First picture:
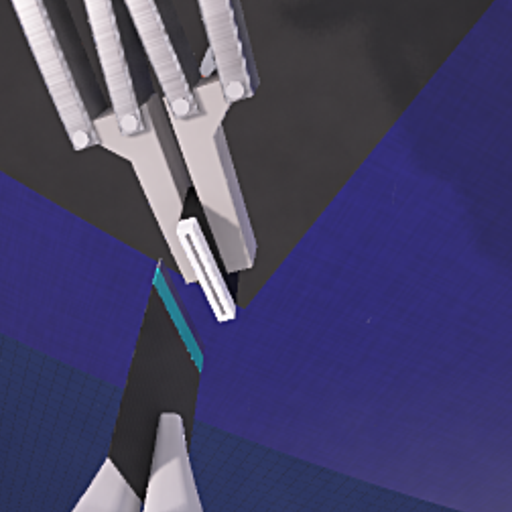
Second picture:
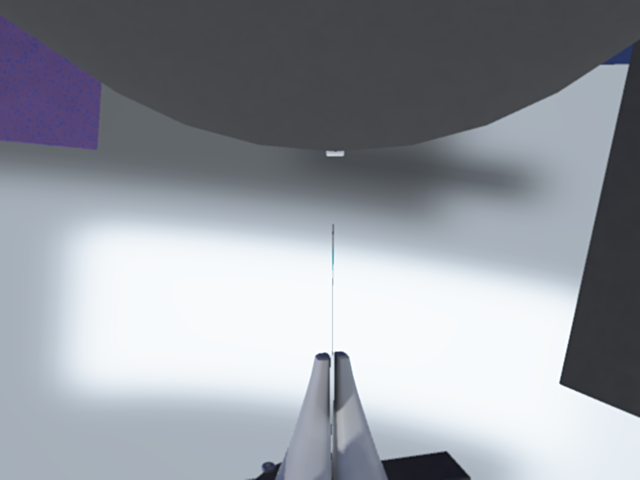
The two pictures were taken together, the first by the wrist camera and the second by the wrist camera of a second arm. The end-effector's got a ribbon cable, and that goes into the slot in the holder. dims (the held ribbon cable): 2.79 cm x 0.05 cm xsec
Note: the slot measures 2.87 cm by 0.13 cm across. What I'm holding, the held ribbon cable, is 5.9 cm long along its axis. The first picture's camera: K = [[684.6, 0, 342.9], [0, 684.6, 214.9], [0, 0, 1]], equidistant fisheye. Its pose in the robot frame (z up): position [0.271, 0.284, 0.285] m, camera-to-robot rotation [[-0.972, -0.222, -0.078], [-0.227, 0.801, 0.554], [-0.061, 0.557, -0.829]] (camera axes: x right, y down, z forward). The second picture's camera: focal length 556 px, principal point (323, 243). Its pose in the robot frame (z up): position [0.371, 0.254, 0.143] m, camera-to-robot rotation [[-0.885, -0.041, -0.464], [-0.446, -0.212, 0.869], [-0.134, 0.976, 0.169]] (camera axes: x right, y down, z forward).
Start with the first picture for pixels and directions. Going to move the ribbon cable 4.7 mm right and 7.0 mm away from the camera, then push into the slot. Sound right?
Yes. It's already straight, so go ahead.
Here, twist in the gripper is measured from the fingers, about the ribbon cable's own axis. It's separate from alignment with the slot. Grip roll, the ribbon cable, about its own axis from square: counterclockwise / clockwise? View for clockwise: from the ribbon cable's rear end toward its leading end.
counterclockwise
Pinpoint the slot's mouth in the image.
(206, 277)
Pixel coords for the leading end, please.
(183, 304)
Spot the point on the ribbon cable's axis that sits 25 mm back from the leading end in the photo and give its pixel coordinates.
(168, 376)
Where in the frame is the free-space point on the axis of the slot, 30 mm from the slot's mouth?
(194, 352)
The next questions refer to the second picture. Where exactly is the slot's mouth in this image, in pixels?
(335, 155)
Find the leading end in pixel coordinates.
(333, 228)
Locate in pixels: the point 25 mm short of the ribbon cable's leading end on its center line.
(332, 309)
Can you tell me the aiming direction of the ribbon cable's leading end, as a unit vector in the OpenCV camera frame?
[0.00, -0.99, -0.14]
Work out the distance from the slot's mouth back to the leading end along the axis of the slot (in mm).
21.6
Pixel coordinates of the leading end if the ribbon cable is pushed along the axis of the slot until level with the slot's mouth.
(333, 155)
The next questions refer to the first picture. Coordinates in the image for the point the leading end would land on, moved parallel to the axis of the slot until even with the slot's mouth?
(193, 253)
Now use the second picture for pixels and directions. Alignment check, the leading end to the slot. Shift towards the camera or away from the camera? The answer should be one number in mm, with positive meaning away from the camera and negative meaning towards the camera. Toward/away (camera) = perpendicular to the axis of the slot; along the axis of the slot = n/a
+8.4
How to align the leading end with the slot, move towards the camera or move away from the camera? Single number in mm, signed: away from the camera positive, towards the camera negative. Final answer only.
+8.4
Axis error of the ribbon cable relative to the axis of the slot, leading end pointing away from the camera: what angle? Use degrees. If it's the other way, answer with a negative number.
+1
